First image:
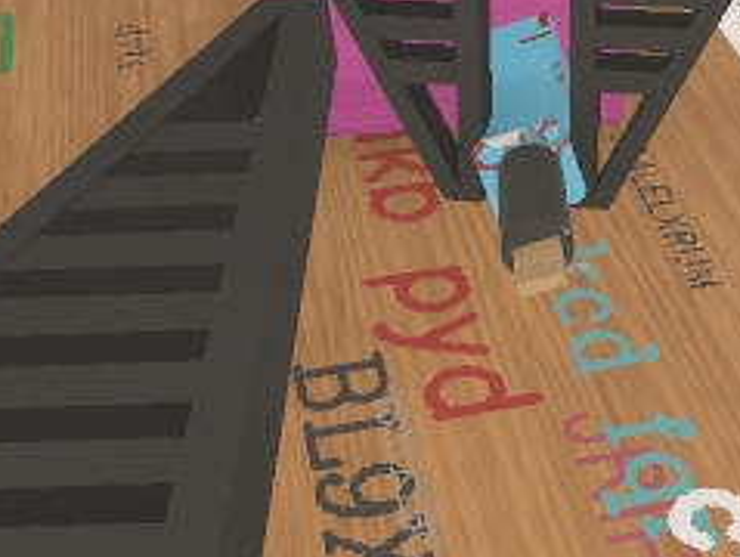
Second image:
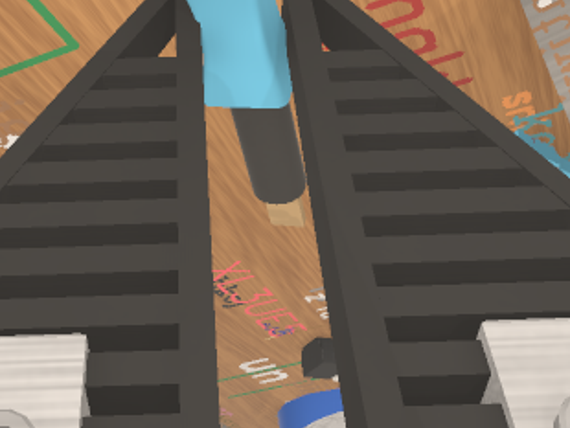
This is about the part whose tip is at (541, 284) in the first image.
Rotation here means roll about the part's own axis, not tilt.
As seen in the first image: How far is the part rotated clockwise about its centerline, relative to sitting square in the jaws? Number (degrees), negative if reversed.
-18
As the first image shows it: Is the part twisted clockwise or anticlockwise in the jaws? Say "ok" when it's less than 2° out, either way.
Anticlockwise
